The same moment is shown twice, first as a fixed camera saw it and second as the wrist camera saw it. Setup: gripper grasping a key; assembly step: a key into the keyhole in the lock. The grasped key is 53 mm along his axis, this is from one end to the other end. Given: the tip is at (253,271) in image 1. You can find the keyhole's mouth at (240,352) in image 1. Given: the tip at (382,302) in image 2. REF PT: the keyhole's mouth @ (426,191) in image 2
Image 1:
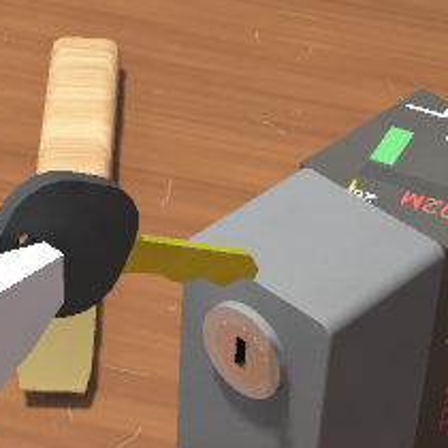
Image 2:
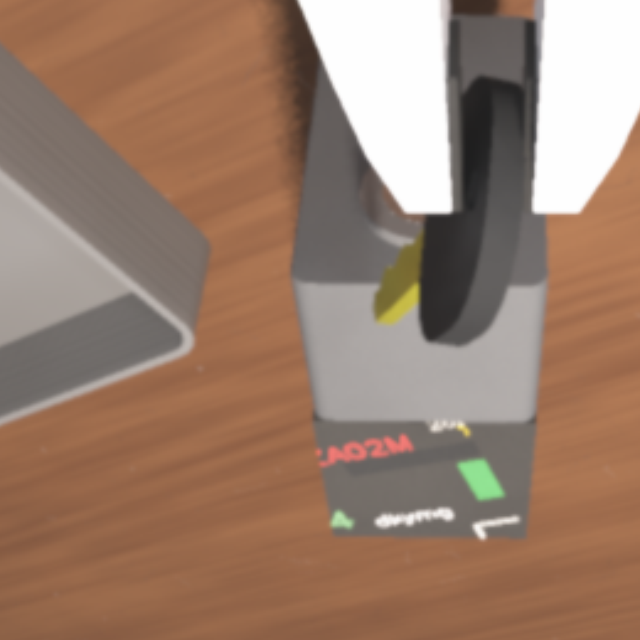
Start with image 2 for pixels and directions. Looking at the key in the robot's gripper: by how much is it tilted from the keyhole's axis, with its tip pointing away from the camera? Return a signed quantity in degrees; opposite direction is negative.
29

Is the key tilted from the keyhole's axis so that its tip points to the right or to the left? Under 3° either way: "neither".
left

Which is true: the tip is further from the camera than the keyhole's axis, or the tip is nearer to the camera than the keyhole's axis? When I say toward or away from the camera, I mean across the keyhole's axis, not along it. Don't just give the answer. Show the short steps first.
Image 2: tip at (382,302), keyhole at (426,191)
Image 1: tip at (253,271), keyhole at (240,352)
Let g be the gap along the axis, d the offset away from image 2's camera, and s the offset to the right in image 2
s ≈ -7.1 mm
In image 2 it looks -14.4 mm out along the axis: 0.72 g + 0.69 d + 0.02 s = -14.4
In image 1 it looks -10.6 mm across the axis (down is positive): 0.65 d - 0.76 s = -10.6
Solving: g = 3.8 mm, d = -24.6 mm
Answer: nearer
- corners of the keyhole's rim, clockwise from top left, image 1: (236,335), (246,341), (244,370), (234,363)
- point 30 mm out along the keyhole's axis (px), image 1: (126,431)
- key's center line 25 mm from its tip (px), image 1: (139,256)
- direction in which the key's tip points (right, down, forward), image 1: [0.75, 0.07, 0.66]
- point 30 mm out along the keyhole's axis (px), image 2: (420,19)
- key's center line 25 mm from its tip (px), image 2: (428,255)
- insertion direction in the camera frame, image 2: [-0.02, 0.59, 0.81]
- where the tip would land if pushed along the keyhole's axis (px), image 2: (383,321)
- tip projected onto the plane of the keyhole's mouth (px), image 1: (268,261)

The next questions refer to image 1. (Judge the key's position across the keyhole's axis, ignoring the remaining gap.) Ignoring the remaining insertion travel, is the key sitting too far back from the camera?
No.
